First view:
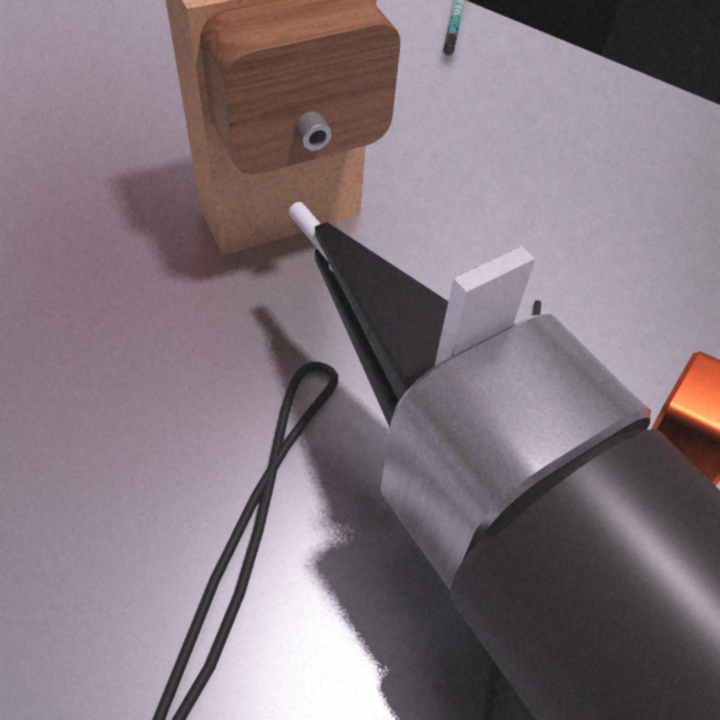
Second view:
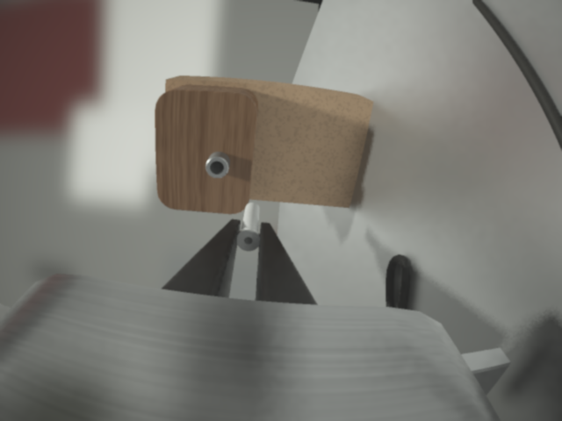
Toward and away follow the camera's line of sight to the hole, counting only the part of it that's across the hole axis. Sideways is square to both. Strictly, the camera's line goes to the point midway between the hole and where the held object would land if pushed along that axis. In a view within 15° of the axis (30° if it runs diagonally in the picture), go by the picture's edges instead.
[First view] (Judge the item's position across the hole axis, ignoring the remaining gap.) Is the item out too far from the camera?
Yes
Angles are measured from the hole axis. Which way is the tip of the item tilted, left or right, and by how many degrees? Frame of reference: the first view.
Left, 8 degrees
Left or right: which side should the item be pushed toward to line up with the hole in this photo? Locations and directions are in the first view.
right
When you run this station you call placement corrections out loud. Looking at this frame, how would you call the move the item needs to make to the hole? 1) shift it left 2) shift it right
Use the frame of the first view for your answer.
2
